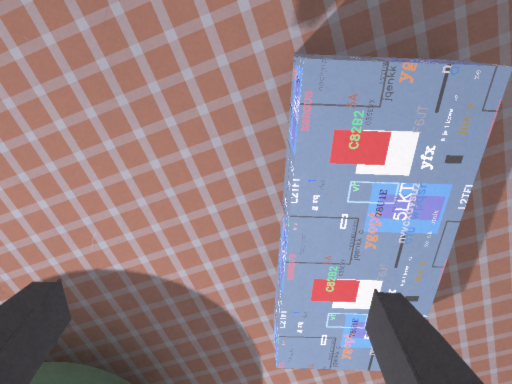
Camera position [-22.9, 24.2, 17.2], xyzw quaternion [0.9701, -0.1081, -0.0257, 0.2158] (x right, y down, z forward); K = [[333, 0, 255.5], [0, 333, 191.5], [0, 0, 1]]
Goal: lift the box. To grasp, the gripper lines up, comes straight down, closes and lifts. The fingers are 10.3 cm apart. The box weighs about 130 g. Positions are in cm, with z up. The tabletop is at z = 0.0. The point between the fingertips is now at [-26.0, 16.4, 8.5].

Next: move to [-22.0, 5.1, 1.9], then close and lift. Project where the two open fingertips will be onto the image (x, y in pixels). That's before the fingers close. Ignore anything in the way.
[255, 347] and [413, 352]

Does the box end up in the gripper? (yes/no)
yes

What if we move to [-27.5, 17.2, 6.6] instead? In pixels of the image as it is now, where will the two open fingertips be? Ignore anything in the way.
[45, 254] and [312, 262]

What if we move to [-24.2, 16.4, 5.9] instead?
[140, 245] and [392, 253]

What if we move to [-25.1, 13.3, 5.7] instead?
[147, 301] and [374, 308]

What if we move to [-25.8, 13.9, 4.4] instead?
[138, 275] and [351, 282]

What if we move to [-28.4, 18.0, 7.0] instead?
[9, 247] and [287, 256]
